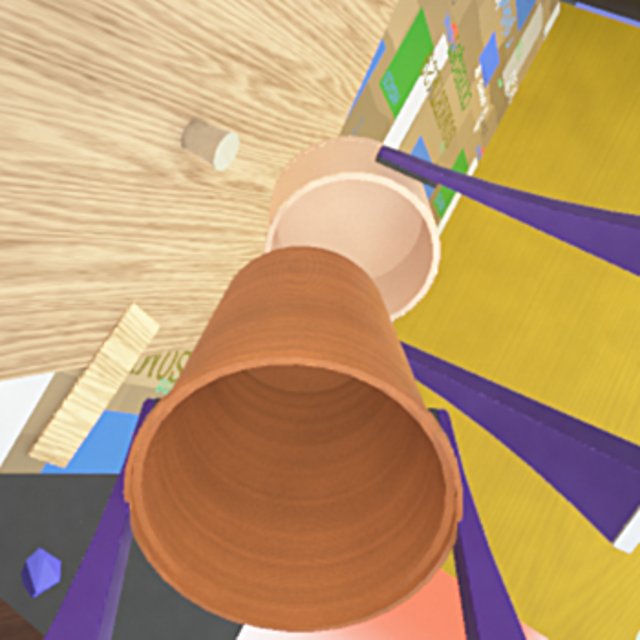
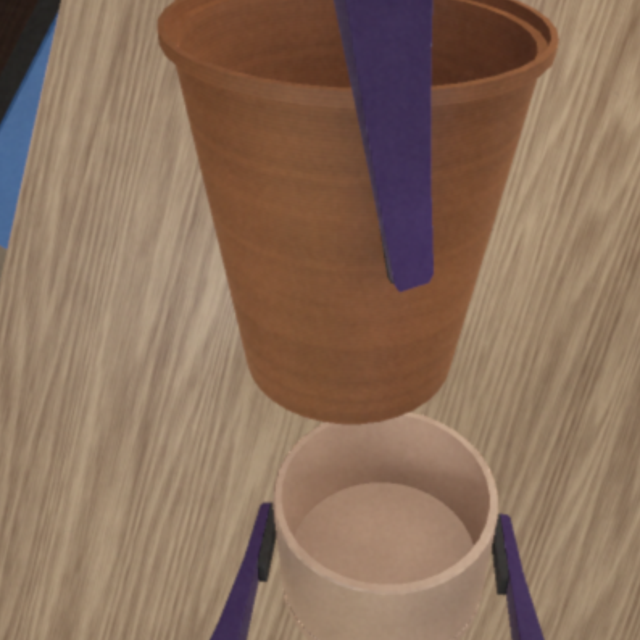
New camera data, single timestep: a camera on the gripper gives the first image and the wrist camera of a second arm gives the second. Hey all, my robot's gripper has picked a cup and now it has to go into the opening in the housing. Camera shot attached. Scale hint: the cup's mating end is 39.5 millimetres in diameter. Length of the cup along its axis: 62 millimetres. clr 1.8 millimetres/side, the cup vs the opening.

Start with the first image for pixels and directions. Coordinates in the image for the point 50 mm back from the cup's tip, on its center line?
[294, 457]

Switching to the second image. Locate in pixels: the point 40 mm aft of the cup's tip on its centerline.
[354, 162]

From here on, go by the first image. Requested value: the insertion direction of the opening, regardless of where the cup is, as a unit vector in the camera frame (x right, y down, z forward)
[0.05, -0.38, 0.92]

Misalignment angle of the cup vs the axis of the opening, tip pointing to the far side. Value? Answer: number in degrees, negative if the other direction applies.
2

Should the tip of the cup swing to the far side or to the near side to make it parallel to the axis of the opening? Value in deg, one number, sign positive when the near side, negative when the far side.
2

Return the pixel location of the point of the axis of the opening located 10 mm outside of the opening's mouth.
[353, 272]

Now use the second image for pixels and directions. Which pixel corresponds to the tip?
[349, 350]

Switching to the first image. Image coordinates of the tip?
[302, 322]

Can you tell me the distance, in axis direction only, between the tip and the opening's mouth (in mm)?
29.1 mm

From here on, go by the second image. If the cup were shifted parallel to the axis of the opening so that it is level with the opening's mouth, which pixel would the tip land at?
[349, 449]

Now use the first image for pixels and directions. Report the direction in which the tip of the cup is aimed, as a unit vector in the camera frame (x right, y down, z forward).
[0.06, -0.35, 0.93]

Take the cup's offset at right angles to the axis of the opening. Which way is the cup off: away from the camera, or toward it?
away

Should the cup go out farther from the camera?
No

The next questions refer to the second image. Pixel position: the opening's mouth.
[385, 489]

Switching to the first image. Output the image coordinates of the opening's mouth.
[351, 254]

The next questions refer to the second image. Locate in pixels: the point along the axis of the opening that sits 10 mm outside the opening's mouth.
[386, 458]

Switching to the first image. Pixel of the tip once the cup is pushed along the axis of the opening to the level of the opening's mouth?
[304, 266]

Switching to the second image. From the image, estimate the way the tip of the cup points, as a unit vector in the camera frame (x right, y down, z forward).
[-0.03, 0.80, 0.60]
